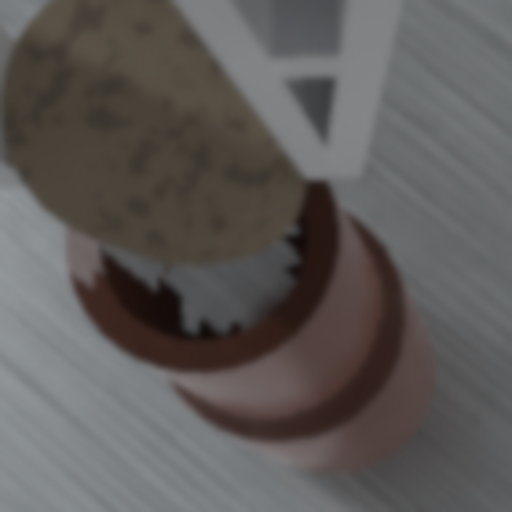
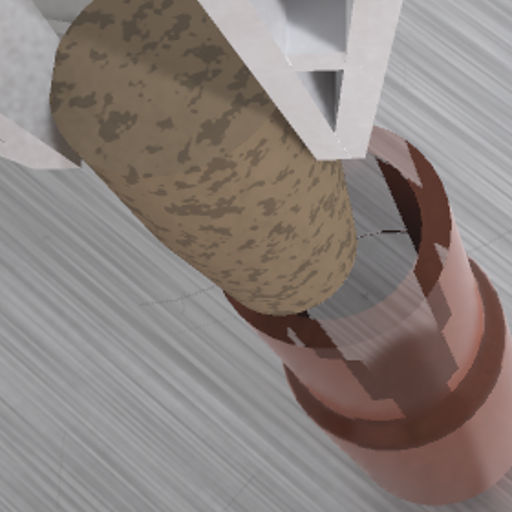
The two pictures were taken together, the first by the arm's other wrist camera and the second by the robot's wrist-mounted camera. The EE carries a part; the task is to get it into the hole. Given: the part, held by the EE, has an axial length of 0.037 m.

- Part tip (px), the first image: (225, 182)
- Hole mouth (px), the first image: (202, 238)
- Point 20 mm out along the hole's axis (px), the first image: (153, 187)
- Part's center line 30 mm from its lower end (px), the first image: (164, 123)
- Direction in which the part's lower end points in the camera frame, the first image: [-0.05, 0.06, 1.00]
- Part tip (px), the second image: (287, 249)
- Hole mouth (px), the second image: (330, 231)
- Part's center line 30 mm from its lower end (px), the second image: (197, 107)
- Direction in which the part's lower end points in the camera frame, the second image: [0.11, 0.40, 0.91]
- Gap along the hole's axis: 5.9 mm
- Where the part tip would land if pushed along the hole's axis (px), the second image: (299, 266)
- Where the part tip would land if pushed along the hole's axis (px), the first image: (237, 197)
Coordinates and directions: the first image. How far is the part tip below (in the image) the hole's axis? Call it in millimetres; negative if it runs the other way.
-4.3
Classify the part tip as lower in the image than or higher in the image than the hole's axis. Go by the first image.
Higher
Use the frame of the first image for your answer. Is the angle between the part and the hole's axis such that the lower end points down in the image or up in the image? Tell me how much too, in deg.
Up, 6°
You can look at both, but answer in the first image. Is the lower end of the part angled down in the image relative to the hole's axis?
No
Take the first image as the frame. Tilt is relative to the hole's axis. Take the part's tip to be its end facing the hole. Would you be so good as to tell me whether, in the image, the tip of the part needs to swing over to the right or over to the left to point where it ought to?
It needs to swing 3° over to the right.
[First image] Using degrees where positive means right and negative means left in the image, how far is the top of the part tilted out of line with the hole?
3°
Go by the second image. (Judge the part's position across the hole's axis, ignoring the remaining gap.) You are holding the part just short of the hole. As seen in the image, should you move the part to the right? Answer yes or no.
Yes
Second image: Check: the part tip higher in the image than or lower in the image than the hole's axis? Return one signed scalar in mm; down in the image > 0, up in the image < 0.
+4.3
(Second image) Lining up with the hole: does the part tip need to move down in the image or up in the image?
Up
